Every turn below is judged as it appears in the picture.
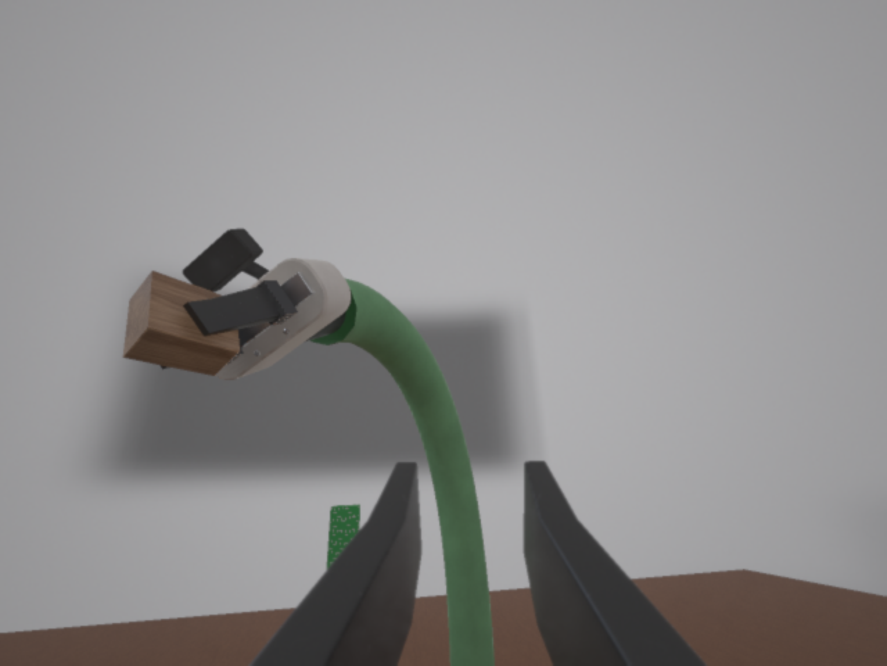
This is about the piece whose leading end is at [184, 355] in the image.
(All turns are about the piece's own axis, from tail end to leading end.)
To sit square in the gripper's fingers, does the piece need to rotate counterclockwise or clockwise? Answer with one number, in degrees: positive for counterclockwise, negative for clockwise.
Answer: -8
